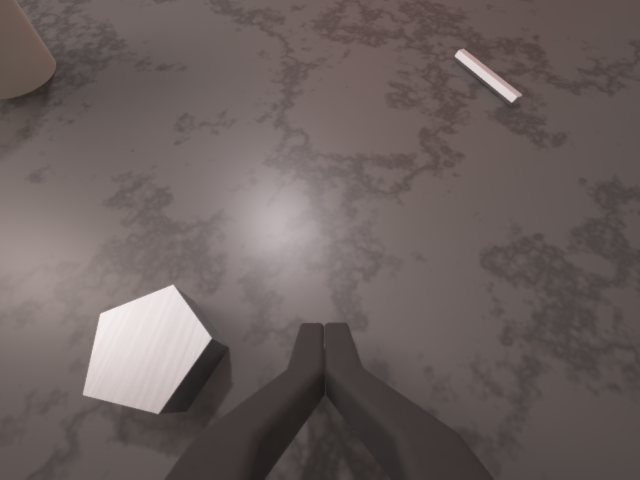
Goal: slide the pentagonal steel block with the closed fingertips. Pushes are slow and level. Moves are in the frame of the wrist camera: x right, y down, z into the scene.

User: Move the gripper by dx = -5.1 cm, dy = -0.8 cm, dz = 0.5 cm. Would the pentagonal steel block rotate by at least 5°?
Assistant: Yes

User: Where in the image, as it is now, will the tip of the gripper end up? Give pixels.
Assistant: [186, 309]

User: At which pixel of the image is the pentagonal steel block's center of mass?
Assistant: [161, 350]

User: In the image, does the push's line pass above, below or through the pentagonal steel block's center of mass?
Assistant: Above it

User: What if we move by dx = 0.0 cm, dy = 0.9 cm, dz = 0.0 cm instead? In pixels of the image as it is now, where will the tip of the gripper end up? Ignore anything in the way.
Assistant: [324, 361]

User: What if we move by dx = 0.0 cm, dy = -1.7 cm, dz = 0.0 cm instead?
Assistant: [324, 287]
